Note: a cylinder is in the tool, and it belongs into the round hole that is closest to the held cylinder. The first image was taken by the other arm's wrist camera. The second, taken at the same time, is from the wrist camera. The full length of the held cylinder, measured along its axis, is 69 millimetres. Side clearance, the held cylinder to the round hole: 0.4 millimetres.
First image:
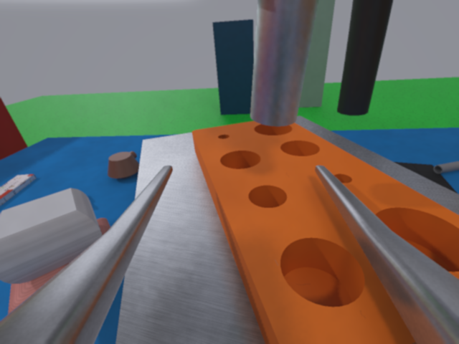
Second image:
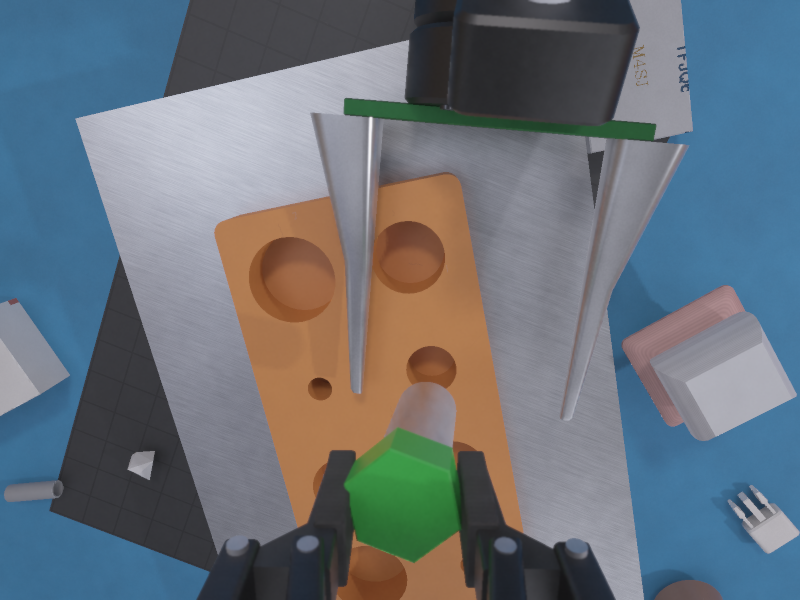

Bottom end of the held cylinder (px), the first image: (273, 117)
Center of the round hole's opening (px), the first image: (267, 195)
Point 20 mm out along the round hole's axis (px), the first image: (268, 165)
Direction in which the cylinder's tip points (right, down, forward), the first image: [-0.02, 0.82, 0.57]
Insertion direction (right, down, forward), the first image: [0.06, 0.86, 0.50]
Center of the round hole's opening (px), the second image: (431, 369)
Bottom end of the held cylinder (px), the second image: (426, 410)
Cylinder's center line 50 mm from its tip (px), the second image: (410, 472)
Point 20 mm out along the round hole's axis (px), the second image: (430, 387)
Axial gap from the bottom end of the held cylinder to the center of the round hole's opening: 47 mm
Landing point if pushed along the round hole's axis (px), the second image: (428, 363)
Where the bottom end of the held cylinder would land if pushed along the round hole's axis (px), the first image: (270, 198)
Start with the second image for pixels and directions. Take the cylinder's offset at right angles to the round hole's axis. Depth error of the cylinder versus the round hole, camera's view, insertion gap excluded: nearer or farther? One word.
nearer
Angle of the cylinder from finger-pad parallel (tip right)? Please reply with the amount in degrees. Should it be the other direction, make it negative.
7
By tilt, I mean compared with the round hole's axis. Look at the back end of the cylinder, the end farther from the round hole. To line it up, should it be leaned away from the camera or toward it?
Away
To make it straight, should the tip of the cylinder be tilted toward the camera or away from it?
The tip should be tilted 5° toward the camera.
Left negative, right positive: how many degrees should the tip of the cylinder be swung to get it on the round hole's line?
-4°
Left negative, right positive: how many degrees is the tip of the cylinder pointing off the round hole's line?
4°
